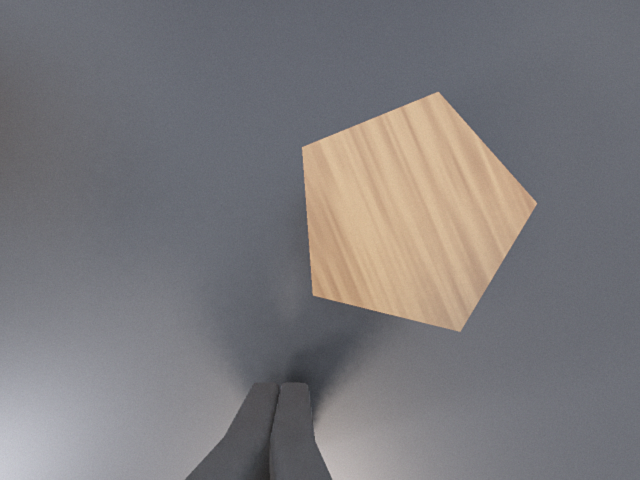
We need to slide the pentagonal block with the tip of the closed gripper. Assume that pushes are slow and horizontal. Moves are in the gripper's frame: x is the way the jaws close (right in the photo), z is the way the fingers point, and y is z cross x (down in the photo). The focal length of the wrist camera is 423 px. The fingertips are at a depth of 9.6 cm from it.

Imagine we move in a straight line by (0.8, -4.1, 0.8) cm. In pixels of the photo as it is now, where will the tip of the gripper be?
(319, 242)

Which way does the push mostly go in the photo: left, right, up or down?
up

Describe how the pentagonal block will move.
It slides, and turns clockwise by about 35° (seen from above).
